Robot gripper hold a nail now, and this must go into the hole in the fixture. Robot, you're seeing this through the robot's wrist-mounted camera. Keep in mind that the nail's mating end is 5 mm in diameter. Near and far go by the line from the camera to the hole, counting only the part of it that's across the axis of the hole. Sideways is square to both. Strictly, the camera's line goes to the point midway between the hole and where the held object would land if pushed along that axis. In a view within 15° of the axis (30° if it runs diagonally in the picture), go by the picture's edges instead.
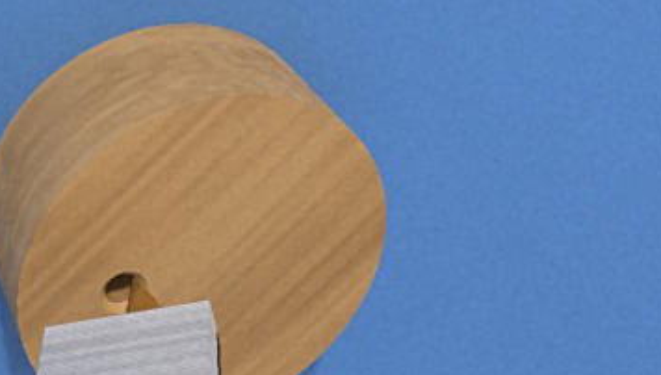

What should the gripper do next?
Swing the nail's back end 7 degrees right and 6 degrees away from the camera, pivoting on its tip. Move the nail 2 mm left and 1 mm away from the camera. Then guide it straight in.
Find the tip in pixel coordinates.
x=134, y=281
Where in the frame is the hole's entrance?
x=123, y=292
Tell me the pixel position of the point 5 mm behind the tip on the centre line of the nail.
x=140, y=301
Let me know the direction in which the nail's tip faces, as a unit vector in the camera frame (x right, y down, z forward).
[-0.20, -0.35, 0.91]
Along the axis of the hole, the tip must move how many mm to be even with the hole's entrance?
0 mm
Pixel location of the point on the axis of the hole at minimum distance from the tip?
x=124, y=293
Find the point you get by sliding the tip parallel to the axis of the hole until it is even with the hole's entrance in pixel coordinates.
x=134, y=280
